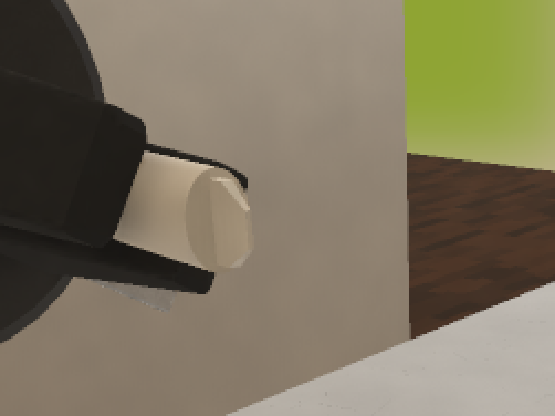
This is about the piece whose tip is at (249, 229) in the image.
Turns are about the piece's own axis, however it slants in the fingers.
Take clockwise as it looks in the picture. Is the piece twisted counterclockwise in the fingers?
yes

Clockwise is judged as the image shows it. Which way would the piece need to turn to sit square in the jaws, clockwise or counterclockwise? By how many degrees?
30° clockwise
